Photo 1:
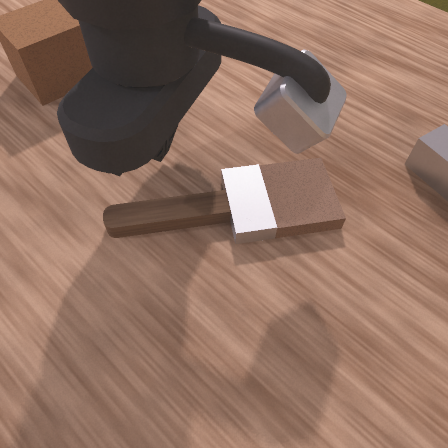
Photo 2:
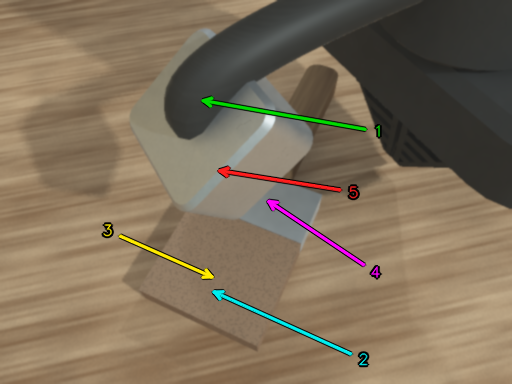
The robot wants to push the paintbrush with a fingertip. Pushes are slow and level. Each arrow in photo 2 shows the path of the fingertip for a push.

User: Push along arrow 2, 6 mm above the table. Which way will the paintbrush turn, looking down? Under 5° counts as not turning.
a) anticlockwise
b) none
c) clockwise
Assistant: c
